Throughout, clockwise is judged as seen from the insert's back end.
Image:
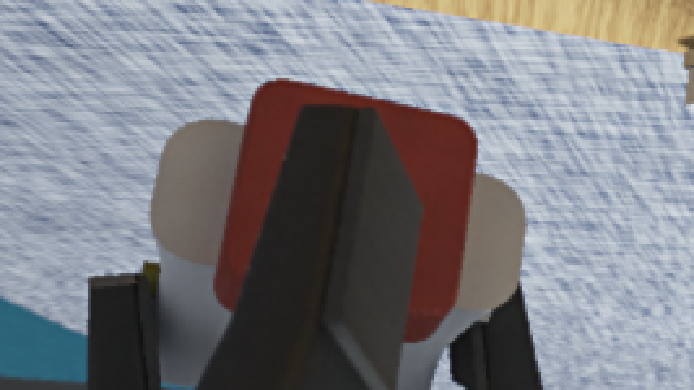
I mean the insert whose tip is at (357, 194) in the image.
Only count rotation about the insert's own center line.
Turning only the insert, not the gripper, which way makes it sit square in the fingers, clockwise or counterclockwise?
clockwise
